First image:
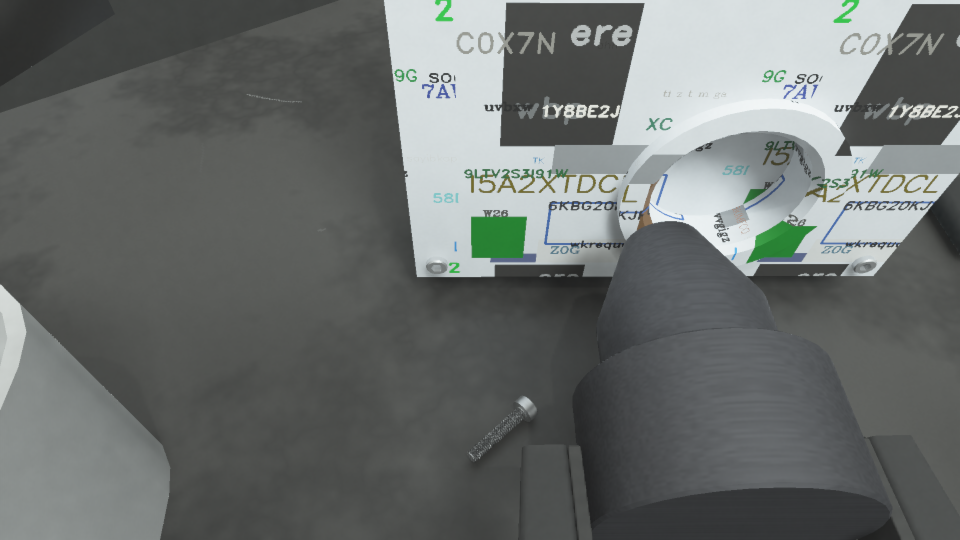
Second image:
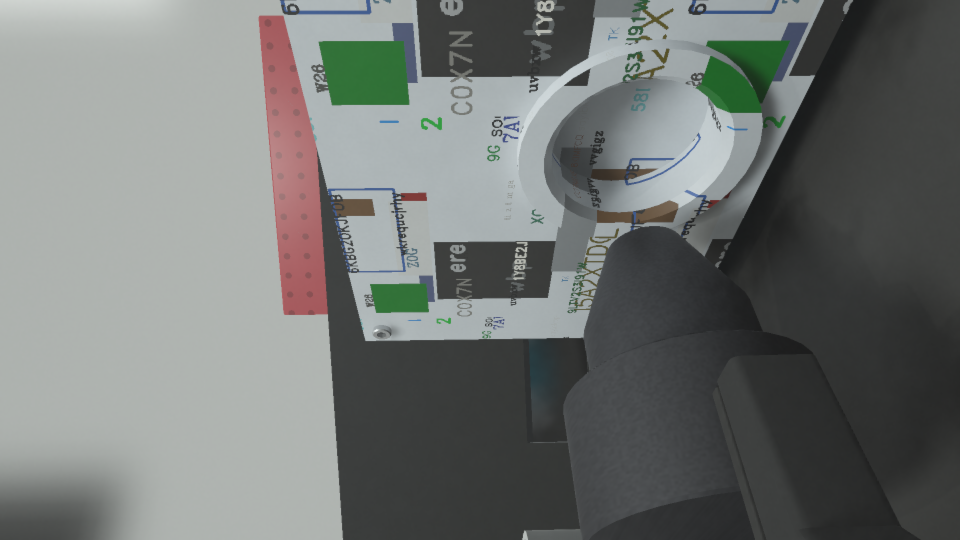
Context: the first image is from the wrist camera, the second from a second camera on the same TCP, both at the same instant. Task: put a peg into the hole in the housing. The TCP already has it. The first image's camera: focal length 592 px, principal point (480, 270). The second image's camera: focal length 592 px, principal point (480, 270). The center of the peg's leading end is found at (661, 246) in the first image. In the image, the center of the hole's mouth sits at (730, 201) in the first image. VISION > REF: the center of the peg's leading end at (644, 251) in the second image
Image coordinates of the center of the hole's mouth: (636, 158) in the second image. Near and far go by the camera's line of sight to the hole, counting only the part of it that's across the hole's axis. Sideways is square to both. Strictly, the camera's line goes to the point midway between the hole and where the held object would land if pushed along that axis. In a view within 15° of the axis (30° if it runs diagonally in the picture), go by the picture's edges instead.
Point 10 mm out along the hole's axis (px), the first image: (744, 234)
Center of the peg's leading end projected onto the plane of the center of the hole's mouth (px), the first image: (651, 211)
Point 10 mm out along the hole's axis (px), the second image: (647, 192)
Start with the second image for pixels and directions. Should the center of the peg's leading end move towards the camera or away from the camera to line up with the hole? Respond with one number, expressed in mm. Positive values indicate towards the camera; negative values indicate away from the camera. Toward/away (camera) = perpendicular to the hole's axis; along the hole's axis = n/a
16.5
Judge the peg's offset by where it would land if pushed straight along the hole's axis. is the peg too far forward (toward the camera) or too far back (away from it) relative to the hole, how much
too far back, 16.5 mm
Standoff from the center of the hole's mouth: 10.5 mm
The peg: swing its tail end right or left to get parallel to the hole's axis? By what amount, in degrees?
Left, 1 degree
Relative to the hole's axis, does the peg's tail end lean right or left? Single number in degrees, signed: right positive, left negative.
1
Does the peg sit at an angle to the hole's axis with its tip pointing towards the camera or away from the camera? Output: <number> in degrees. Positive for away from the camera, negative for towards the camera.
-1
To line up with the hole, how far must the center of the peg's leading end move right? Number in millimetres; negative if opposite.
3.7
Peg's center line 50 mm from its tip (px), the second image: (712, 488)
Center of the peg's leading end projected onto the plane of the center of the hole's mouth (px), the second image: (634, 216)
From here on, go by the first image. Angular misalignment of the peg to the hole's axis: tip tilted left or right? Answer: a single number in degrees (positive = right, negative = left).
1
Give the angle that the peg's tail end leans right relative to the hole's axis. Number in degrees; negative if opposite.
-1
